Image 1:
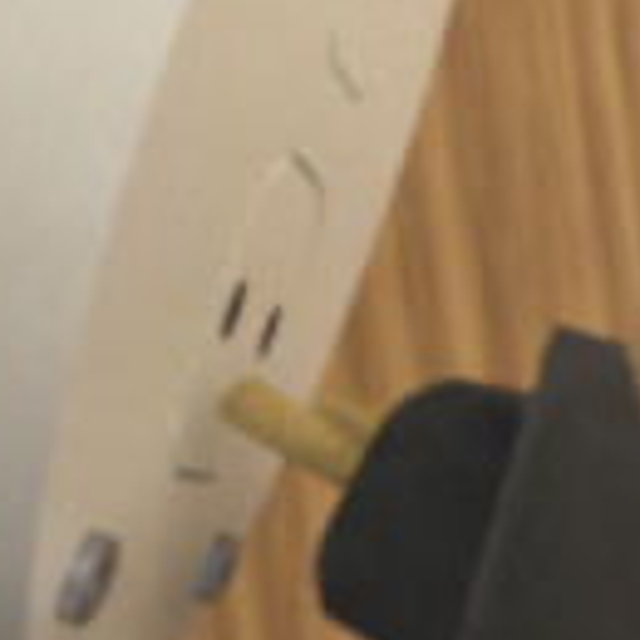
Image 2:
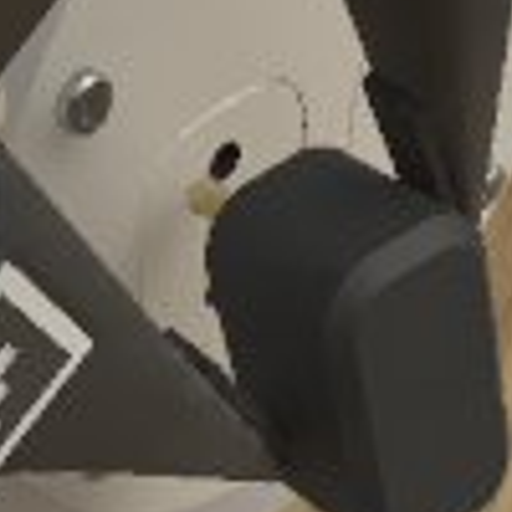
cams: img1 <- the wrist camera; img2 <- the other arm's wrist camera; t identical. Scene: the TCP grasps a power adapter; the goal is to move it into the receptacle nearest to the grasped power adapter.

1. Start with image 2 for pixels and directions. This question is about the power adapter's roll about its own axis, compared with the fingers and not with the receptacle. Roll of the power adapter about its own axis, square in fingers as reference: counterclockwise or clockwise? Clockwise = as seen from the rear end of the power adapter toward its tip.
clockwise
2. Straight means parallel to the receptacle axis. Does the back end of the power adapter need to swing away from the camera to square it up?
Yes
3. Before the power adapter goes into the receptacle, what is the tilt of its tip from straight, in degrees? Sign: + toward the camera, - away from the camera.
-17°
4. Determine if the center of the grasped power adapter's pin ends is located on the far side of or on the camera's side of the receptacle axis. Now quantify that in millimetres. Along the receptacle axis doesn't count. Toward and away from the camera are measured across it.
5 mm to the camera's side
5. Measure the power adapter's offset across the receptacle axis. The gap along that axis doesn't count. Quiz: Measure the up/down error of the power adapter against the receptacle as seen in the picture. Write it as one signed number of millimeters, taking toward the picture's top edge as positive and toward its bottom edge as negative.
-4 mm
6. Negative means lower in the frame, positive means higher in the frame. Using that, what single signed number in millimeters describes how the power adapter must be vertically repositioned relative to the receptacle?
+4 mm
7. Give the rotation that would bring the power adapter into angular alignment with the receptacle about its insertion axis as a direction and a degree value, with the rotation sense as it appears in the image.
clockwise 7 deg
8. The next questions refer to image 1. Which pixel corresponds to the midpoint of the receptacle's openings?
(252, 322)
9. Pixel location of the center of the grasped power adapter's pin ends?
(279, 402)
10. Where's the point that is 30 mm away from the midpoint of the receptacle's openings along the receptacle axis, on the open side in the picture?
(574, 431)
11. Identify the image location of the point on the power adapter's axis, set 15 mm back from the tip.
(421, 483)
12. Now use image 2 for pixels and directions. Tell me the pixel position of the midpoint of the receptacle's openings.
(221, 227)
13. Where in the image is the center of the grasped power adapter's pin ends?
(217, 262)
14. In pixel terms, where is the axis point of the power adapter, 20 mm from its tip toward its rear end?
(317, 328)
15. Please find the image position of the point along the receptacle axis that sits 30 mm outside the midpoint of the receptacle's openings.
(405, 353)
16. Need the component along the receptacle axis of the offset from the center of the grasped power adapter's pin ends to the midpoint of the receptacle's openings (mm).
5
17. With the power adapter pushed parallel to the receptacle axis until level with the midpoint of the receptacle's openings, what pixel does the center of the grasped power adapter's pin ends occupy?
(188, 242)
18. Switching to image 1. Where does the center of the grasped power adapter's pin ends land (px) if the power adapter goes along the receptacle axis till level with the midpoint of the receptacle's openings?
(227, 384)
